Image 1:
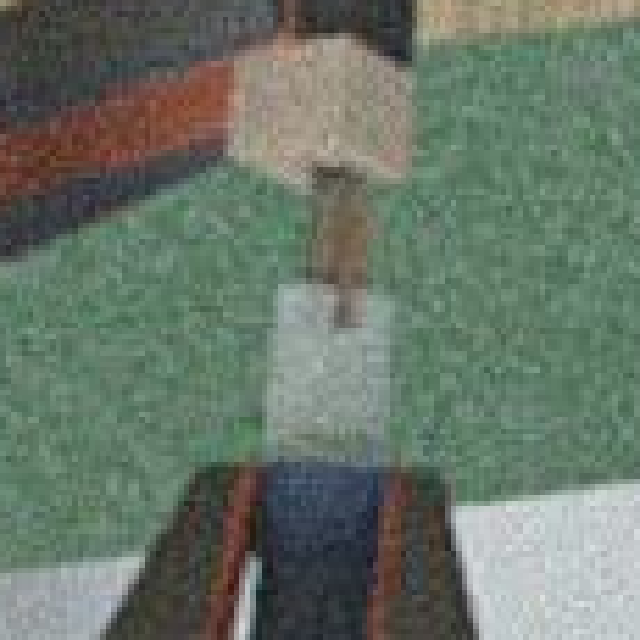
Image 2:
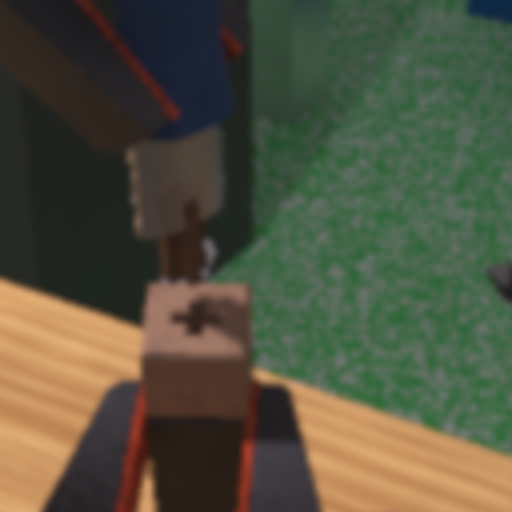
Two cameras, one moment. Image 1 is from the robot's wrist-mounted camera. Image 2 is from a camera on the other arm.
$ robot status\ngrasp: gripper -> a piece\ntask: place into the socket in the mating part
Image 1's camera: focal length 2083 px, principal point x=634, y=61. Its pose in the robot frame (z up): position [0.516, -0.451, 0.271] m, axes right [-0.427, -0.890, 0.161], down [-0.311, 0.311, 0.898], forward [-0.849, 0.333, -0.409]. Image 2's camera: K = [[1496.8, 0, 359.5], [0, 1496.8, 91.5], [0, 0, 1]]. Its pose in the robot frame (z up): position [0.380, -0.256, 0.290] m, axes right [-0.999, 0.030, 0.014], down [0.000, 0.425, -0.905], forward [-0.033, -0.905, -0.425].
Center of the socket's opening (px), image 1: x=317, y=169
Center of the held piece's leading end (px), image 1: x=343, y=194
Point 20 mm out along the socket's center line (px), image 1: x=297, y=435
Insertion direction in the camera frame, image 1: [0.02, -0.94, 0.33]
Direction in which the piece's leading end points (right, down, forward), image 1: [0.02, -0.94, 0.33]
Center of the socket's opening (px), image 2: x=196, y=317
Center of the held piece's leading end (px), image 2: x=185, y=273
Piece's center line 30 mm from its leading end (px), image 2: x=167, y=11
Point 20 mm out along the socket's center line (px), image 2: x=186, y=153
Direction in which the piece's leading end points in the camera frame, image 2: [-0.02, 0.80, 0.60]
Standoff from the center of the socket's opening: 3 mm
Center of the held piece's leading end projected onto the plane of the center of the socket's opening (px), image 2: x=186, y=293
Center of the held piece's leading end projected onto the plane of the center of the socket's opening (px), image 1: x=346, y=160

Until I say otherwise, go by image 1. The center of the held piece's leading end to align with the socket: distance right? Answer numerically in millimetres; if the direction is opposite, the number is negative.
-2

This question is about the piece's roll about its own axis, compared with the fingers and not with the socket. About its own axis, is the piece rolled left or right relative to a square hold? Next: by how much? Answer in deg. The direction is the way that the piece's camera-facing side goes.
Right, 24°

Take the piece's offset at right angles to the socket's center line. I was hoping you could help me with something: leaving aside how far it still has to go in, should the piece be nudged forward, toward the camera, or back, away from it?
back

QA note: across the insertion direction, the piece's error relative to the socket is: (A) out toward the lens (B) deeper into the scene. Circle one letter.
A

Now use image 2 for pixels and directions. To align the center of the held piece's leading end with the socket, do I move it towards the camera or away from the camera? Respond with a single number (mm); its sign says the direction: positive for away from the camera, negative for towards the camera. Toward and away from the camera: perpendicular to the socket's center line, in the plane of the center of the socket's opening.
-3
